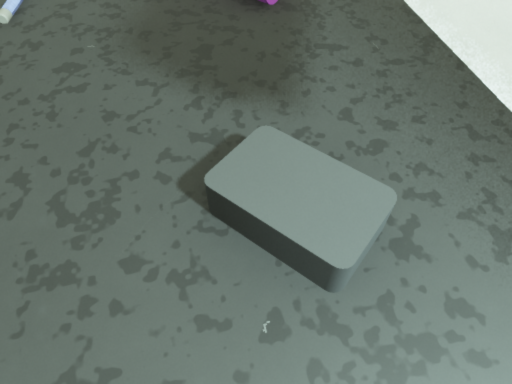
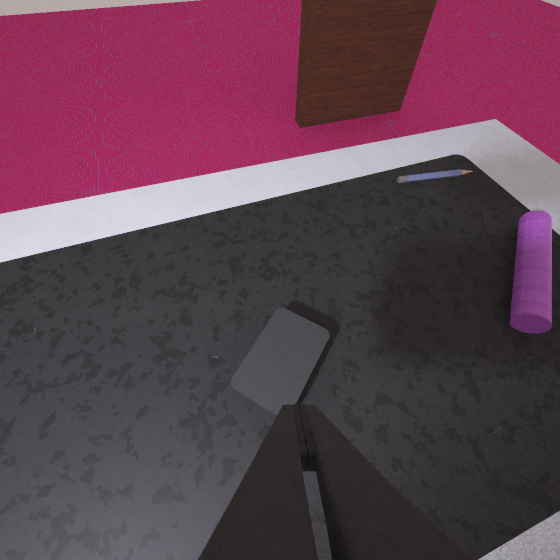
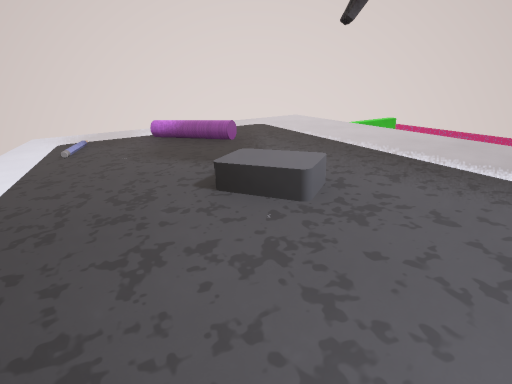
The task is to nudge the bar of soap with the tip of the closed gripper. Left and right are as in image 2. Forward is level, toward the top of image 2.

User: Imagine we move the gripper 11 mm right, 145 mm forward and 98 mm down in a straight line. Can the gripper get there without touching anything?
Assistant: Yes
